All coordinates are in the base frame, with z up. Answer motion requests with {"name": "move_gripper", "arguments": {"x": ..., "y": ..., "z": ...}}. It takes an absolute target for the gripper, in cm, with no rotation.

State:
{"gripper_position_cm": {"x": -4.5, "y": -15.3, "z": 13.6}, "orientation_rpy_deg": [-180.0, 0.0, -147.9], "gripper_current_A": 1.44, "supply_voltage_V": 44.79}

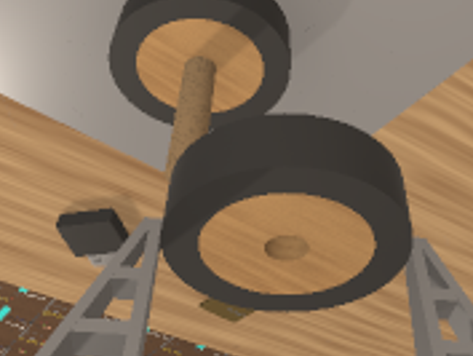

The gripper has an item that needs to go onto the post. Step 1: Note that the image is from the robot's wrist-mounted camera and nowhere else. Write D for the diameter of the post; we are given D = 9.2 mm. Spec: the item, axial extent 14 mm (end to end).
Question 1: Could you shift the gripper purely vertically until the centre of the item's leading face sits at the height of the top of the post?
{"name": "move_gripper", "arguments": {"x": -4.5, "y": -15.3, "z": 12.7}}

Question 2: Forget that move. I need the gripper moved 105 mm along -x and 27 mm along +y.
{"name": "move_gripper", "arguments": {"x": -15.0, "y": -12.6, "z": 13.6}}

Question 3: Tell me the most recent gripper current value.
1.44 A
